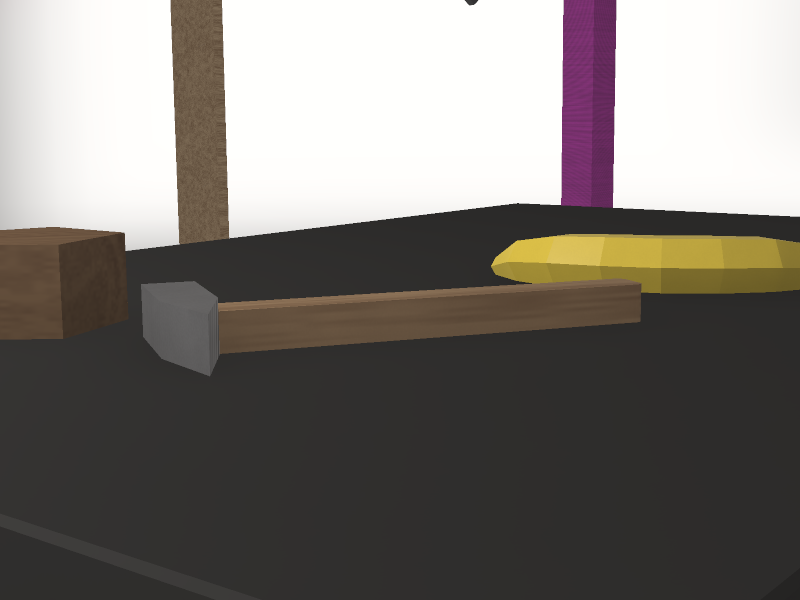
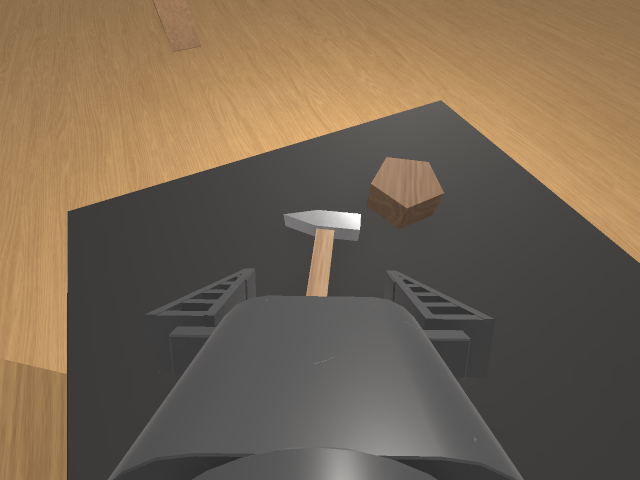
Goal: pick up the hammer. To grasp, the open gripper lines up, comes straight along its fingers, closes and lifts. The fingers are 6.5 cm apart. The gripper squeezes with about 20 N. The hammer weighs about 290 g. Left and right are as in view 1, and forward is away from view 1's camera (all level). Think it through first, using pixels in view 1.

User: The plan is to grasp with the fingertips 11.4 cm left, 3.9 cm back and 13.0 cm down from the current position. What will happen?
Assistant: Open fingertips: [197, 299] and [247, 322]
Their height above the table: 1.4 cm
Way in: clear.
The fingers overlap it by 1.3 cm from their tips.
Width at the pads: 4.9 cm
Once gripped, the pads press on it about 5° from head-on.
Weight: about 290 g
Center of mass: [216, 321]
The pads can hold that.
Answer: It's held firmly, and lifts cleanly.
